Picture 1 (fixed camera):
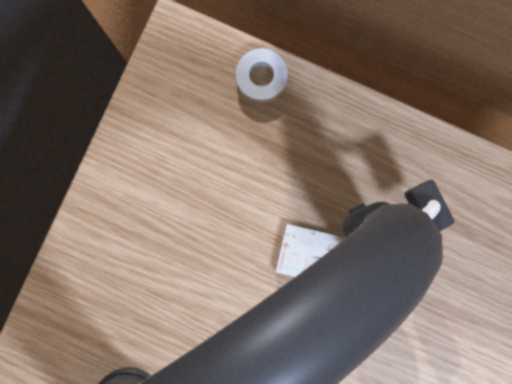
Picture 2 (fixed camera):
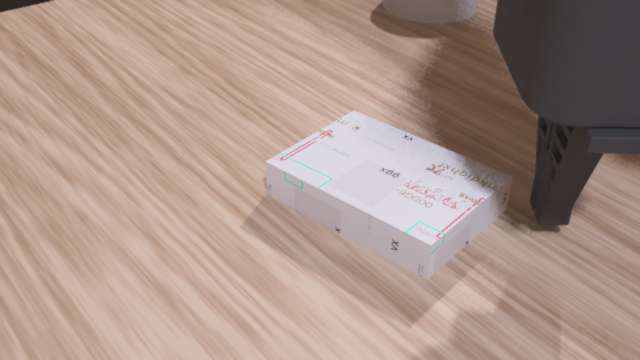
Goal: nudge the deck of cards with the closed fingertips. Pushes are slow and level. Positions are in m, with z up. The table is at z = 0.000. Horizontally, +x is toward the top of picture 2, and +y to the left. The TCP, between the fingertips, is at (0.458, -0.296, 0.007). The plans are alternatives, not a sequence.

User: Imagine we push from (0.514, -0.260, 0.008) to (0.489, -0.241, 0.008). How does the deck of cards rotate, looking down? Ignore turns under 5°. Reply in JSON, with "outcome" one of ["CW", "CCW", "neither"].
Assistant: {"outcome": "neither"}

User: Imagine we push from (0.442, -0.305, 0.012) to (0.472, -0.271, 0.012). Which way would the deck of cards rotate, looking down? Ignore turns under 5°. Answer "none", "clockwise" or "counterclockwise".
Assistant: counterclockwise

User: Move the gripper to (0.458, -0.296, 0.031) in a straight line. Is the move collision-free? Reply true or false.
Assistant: true

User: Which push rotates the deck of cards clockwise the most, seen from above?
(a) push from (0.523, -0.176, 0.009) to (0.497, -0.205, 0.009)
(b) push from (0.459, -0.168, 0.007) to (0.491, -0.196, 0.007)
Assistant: (b)

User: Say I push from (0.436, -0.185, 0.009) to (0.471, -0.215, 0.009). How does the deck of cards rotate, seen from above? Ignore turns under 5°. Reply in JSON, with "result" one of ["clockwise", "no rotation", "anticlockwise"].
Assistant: {"result": "clockwise"}

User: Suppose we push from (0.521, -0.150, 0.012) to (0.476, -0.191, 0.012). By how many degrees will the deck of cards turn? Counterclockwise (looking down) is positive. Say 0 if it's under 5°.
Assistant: 16

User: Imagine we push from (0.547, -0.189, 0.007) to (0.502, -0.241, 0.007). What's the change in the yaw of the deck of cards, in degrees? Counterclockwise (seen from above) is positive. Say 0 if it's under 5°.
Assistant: -28

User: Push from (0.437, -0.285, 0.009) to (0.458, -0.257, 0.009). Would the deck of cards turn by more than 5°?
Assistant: No.

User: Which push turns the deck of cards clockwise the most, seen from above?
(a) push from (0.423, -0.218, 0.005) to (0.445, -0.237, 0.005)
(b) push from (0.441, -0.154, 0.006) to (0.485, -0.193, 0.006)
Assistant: (b)

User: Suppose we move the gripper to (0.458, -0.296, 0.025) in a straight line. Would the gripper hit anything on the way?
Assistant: No.
